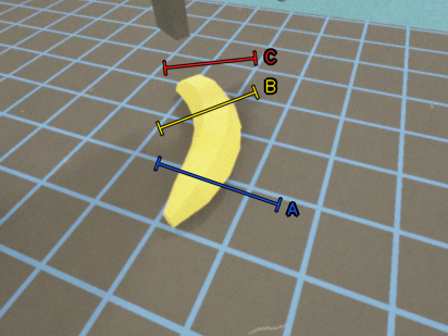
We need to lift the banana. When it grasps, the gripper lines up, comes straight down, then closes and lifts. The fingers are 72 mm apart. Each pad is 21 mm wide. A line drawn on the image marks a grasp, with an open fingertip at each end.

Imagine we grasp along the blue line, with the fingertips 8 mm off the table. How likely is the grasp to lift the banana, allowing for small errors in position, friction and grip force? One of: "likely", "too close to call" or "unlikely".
likely
